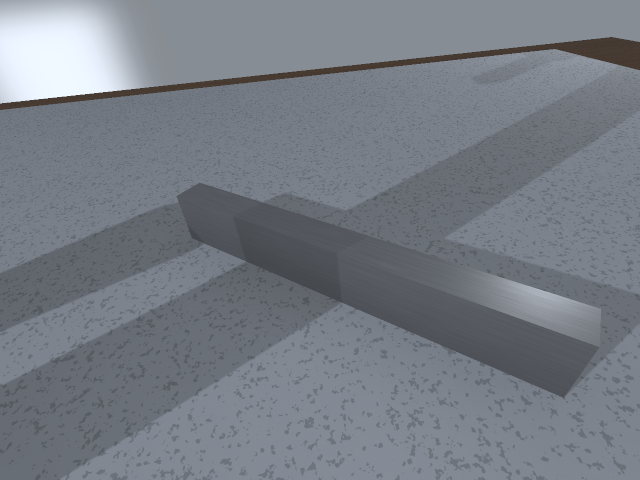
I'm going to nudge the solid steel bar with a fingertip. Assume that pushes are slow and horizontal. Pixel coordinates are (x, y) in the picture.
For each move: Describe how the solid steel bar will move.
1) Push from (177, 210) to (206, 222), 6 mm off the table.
It slides along with almost no turn.
